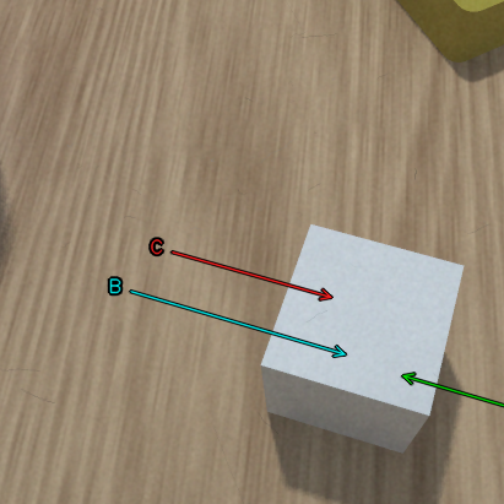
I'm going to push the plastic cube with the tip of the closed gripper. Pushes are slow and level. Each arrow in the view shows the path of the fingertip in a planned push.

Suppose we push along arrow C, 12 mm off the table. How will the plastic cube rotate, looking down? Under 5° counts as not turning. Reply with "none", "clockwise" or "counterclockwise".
clockwise
